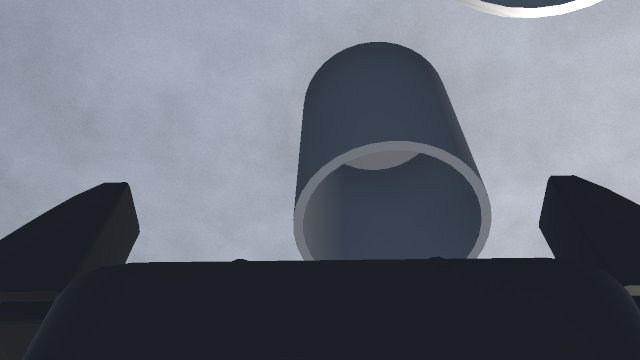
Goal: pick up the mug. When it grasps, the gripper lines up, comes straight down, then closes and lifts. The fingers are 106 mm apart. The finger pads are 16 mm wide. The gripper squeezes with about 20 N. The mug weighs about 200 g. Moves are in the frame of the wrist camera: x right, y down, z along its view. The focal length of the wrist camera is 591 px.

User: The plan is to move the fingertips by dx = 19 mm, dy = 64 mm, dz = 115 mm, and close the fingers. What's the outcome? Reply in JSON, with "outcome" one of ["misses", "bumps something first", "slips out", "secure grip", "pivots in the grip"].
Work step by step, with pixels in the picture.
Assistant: Open fingertips: (255, 337) and (489, 335)
Their height above the table: 77 mm
Way in: clear.
Between the pads: nothing. They close 5 mm to the side of it.
Answer: {"outcome": "misses"}

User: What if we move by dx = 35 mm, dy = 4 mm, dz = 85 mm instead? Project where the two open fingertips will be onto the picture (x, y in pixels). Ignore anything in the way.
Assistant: (286, 207) and (550, 203)

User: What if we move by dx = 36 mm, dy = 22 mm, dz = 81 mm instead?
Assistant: (288, 252) and (556, 249)

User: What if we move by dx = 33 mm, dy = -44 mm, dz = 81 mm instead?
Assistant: (280, 88) and (549, 83)
